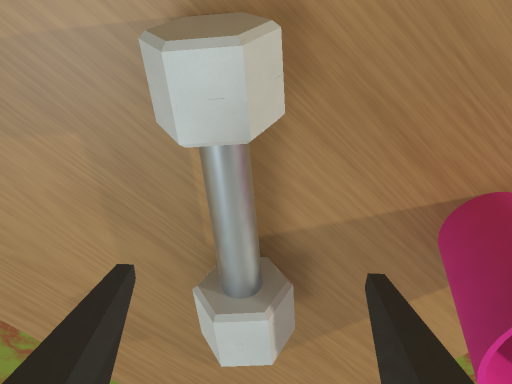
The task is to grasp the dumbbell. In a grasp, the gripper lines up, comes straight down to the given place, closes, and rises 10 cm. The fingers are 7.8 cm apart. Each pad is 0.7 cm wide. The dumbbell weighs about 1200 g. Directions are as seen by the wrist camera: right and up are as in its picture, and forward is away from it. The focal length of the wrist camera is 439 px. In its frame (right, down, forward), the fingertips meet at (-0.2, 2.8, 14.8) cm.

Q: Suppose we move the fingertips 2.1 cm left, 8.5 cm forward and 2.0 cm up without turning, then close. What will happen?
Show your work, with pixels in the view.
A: Open fingertips: (139, 203) and (286, 209)
Their height above the table: 2.0 cm
Way in: clear.
The fingers overlap it by 1.8 cm from their tips.
Width at the pads: 2.4 cm
Once gripped, the pads press on it about 5° from head-on.
Weight: about 1200 g
Center of mass: (232, 212), 0.1 cm horizontally from the middle of where it's gripped
The pads can hold that.
Answer: It's held firmly, and lifts cleanly.

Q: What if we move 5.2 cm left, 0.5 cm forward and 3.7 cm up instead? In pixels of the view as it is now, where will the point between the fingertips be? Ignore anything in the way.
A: (102, 167)

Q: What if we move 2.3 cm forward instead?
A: (251, 264)
